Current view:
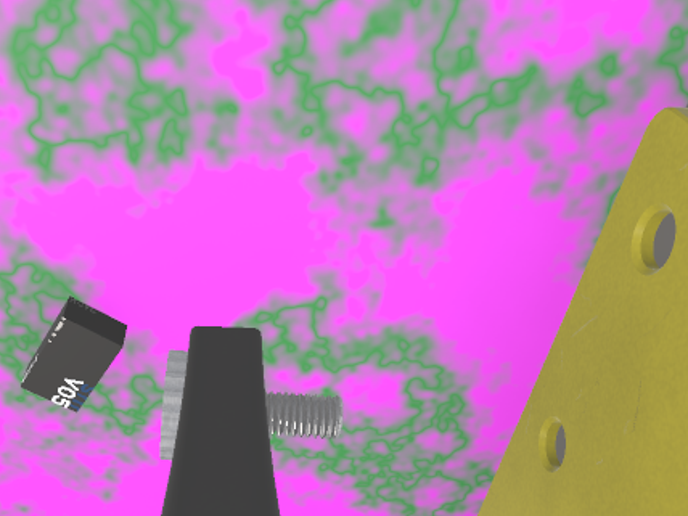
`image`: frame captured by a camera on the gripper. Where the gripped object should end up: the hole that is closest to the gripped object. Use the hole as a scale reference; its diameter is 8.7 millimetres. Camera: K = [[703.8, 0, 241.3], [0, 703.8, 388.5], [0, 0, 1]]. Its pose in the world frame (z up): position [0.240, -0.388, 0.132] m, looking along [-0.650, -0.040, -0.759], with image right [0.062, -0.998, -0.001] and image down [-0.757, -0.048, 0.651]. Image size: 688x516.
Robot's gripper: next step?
Move the gripped object 3.0 mm down in the image and 5.2 mm away from the camera. Then slide it straight in.
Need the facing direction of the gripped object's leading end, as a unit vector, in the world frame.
[-0.04, -1.00, 0.00]
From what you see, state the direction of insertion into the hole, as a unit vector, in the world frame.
[0.00, -1.00, 0.00]
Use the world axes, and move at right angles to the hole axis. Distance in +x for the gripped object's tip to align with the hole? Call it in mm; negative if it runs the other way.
-5.7
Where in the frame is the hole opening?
(551, 444)
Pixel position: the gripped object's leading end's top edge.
(340, 396)
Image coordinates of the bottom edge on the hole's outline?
(551, 467)
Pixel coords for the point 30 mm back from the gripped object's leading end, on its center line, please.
(169, 404)
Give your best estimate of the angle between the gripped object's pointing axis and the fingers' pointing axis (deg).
90°
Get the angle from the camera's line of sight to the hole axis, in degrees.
64°
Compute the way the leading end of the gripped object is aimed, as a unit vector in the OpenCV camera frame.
[0.99, 0.08, 0.06]
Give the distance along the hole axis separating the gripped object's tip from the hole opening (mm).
41.1 mm
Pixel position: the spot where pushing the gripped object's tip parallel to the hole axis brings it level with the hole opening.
(565, 428)
